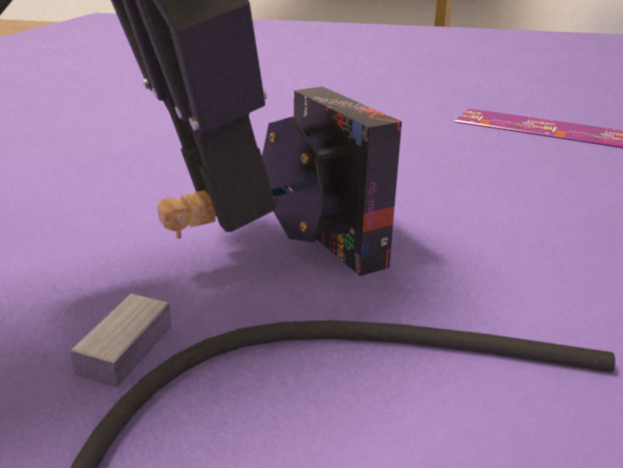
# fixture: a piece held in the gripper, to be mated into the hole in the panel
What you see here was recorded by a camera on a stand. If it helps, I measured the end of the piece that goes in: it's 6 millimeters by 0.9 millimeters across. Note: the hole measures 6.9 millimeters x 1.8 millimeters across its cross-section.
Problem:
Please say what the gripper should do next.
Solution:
It's lined up and straight, so guide it straight in.
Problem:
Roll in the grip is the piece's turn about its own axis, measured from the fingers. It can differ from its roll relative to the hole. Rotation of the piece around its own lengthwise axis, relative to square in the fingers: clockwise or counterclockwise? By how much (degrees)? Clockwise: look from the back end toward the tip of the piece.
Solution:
Can't tell exactly from this view: somewhere between 21° clockwise and 14° counterclockwise. A closer look or another angle would help.
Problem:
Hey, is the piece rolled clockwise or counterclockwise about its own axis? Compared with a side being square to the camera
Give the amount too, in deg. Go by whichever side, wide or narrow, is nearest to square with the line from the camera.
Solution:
Hard to tell from this view: somewhere between 53° clockwise and 18° clockwise. A closer look or another angle would help.
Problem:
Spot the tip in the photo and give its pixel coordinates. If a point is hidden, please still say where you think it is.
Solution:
(283, 190)
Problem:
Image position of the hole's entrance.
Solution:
(288, 189)
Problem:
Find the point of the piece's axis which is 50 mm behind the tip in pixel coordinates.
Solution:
(175, 213)
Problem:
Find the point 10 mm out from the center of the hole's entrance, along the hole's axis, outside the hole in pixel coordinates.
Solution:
(268, 193)
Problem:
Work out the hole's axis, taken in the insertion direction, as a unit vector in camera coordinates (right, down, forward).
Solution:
[0.90, -0.19, 0.39]
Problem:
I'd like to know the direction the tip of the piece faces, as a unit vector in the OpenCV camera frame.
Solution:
[0.90, -0.19, 0.39]
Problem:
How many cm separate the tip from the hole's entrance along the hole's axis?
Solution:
0.23 cm
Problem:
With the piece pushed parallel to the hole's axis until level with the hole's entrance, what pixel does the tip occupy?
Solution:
(288, 189)
